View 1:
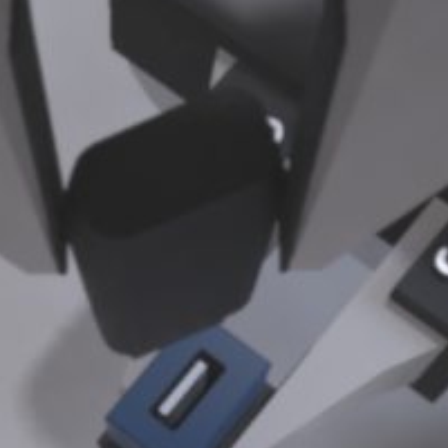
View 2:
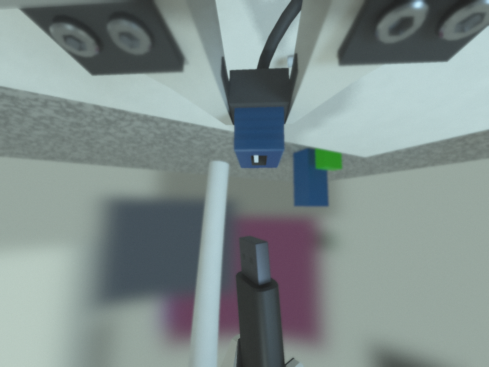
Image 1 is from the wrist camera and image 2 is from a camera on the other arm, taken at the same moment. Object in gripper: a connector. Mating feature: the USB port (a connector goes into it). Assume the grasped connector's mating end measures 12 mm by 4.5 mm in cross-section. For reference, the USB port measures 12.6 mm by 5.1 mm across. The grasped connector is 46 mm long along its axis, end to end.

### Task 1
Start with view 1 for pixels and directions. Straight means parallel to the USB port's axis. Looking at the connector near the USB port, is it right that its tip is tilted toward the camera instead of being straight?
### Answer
No
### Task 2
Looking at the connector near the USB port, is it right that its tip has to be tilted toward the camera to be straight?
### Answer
Yes
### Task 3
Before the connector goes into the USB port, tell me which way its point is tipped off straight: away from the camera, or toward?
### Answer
Away
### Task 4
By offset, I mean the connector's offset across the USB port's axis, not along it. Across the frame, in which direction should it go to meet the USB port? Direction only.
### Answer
right
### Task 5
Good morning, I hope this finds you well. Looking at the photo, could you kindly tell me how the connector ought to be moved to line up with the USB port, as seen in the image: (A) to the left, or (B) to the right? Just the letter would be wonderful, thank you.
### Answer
B
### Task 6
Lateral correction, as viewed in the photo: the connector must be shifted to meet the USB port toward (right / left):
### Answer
Right
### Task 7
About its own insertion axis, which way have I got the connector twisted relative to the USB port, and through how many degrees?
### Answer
Clockwise, through 28.8 degrees.
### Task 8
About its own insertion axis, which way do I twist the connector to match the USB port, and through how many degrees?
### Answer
Counterclockwise, through 28.8 degrees.
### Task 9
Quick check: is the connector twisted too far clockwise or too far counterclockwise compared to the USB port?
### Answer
clockwise
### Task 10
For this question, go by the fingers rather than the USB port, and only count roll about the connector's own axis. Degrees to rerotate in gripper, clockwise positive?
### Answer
+22.8°
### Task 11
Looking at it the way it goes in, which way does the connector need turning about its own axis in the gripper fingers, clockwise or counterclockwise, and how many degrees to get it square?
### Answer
22.8° clockwise
